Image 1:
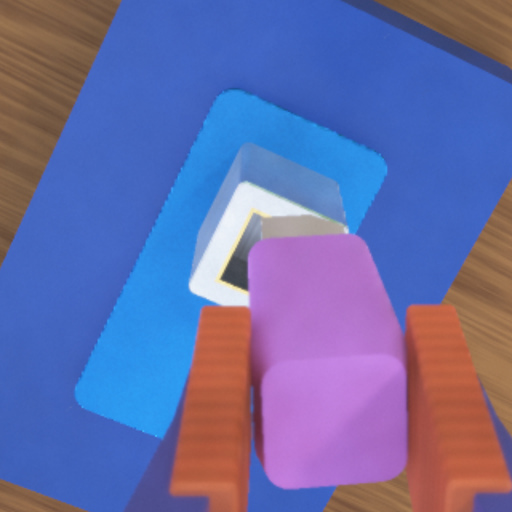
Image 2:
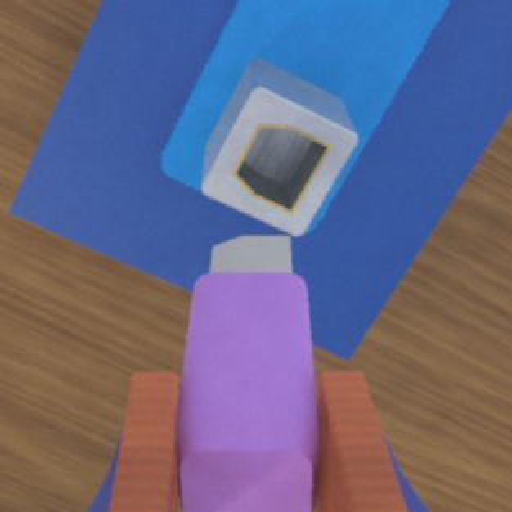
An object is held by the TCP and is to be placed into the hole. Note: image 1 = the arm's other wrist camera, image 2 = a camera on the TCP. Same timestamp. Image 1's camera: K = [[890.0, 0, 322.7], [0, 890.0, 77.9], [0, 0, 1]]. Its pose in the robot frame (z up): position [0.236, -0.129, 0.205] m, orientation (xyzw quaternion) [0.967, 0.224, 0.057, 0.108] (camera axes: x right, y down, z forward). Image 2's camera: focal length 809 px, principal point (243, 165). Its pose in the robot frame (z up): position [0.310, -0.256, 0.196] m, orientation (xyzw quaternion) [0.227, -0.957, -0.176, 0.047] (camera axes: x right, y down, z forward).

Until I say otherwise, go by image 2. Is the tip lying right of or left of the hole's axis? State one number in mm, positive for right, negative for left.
-7.7

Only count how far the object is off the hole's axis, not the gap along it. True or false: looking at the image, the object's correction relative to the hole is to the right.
True

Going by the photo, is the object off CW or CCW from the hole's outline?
It's off 28° CCW.

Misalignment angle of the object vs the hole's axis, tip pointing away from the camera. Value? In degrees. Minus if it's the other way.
-4

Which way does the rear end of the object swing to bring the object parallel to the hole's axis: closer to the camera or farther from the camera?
Closer

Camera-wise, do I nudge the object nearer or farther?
nearer

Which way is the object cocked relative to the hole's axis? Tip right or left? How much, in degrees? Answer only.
Right, 2°
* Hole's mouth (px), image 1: (268, 259)
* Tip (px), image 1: (303, 258)
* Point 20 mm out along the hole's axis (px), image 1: (268, 304)
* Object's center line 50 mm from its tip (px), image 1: (330, 397)
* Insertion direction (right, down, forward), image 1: [-0.06, -0.23, 0.97]
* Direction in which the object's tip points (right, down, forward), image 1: [-0.09, -0.16, 0.98]
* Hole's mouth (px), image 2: (279, 165)
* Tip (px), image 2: (251, 271)
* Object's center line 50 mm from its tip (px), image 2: (247, 465)
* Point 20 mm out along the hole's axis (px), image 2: (284, 201)
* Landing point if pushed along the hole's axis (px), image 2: (249, 216)
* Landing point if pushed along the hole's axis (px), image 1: (298, 204)
